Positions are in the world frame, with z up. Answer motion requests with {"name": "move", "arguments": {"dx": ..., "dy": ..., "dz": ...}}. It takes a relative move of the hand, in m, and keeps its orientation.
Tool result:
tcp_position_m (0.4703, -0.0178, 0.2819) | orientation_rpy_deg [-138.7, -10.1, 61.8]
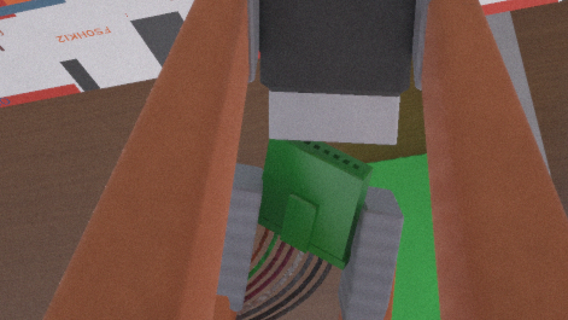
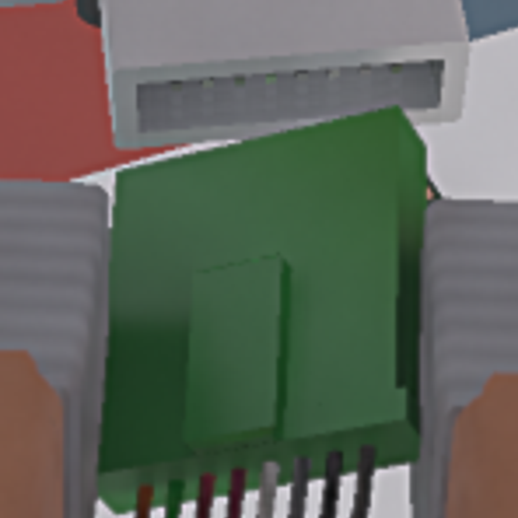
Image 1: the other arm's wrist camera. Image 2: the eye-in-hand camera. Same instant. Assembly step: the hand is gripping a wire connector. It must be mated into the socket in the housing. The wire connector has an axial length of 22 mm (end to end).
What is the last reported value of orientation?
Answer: [-138.7, -10.1, 61.8]
